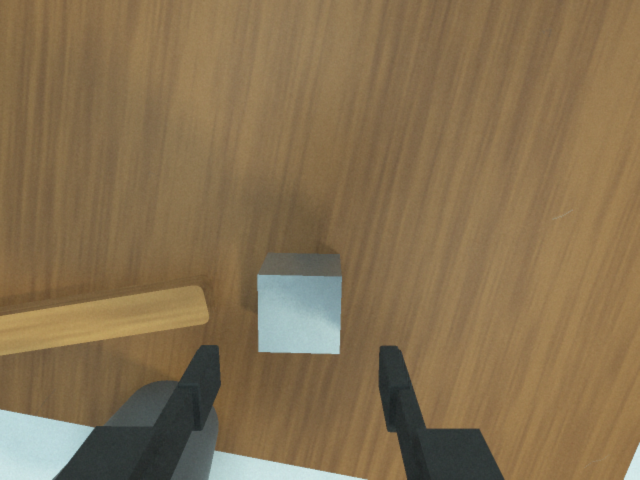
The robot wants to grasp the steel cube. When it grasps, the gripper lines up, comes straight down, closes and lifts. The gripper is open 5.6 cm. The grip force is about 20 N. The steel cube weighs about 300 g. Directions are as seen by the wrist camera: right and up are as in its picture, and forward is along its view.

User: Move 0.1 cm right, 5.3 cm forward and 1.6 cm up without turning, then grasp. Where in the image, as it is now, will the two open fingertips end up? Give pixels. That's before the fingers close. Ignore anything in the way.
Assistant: (245, 301) and (366, 302)

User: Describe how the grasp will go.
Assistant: It's held firmly, and lifts cleanly.
